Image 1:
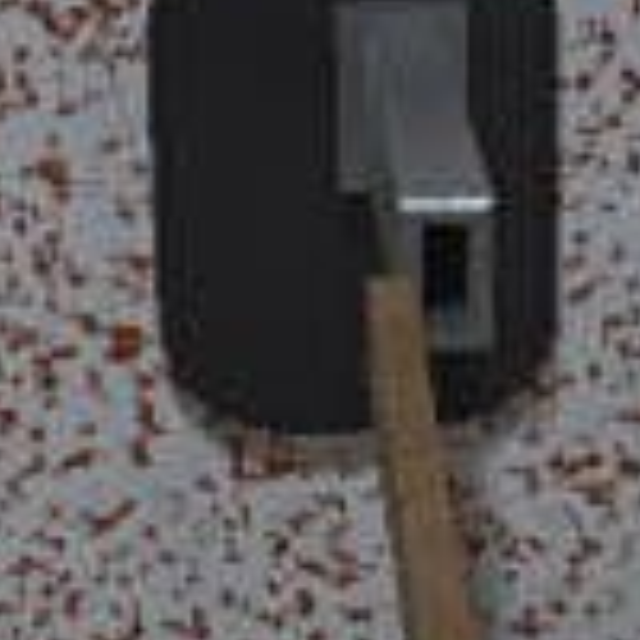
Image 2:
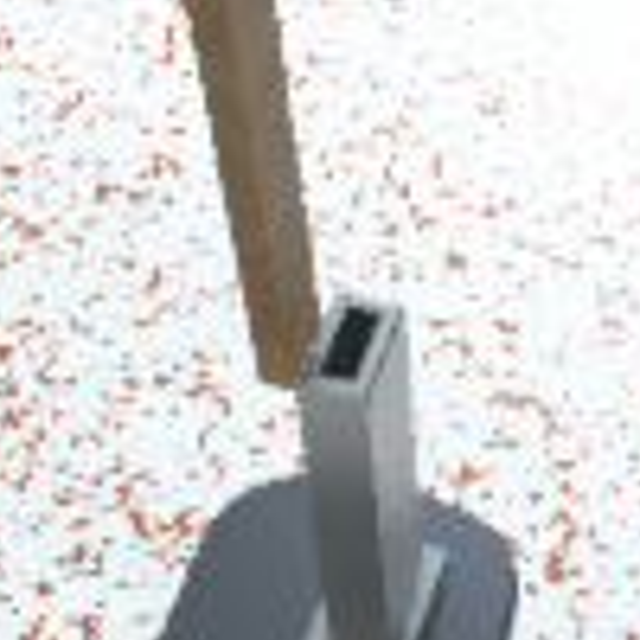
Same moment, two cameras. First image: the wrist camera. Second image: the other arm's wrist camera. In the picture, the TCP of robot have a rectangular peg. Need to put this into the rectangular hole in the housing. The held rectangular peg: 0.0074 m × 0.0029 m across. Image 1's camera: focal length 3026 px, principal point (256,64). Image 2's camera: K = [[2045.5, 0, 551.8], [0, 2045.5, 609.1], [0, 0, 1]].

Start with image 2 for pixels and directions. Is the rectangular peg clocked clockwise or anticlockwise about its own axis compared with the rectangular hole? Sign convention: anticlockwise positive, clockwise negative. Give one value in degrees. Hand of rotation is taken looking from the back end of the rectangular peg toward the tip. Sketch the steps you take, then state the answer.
Across its tip, its midline runs from (274,348) to (308,356)
Matched to the rectangular hole, that would run from (274,348) to (308,356)
So it's rolled about 0°
Answer: 0

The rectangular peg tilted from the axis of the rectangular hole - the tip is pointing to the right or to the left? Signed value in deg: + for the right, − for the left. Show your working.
Tip at (291,352)
30 mm back along its center line: (244,78)
If it were straight, that would be at (252,72)
The difference has a component of 8.4 px to the left
At about 14.77 px/mm, that's 8.4 / 14.77 = 0.6 mm
Its back end leans asin(0.6 / 30) = 1° that way, so its tip points to the right
Answer: 1

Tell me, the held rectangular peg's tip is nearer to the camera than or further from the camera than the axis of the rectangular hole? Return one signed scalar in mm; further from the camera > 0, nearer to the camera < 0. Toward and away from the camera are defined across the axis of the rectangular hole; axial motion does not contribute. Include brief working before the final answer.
Image 2: tip at (291,352), rectangular hole at (350,343)
Image 1: tip at (390,330), rectangular hole at (447,277)
Let g be the gap along the axis, d the offset away from image 2's camera, and s the offset to the right in image 2
s ≈ -4.9 mm
In image 2 it looks -0.3 mm out along the axis: 0.64 g + 0.77 d + 0.02 s = -0.3
In image 1 it looks 2.5 mm out along the axis: 0.37 g - 0.91 d - 0.18 s = 2.5
Solving: g = 1.2 mm, d = -1.3 mm
Answer: -1.3
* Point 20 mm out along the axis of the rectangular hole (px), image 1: (476,396)
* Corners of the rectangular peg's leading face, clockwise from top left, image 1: (367,279), (411,278), (412,381), (369,382)
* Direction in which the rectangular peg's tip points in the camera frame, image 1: [-0.02, -0.31, 0.95]
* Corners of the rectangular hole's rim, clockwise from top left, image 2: (346,304), (383,312), (354,383), (317,374)
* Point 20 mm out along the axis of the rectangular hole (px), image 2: (333,169)
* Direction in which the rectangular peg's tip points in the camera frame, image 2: [0.00, 0.51, 0.86]
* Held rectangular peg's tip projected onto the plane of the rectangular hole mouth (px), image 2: (292,362)
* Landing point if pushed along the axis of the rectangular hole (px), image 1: (388,324)
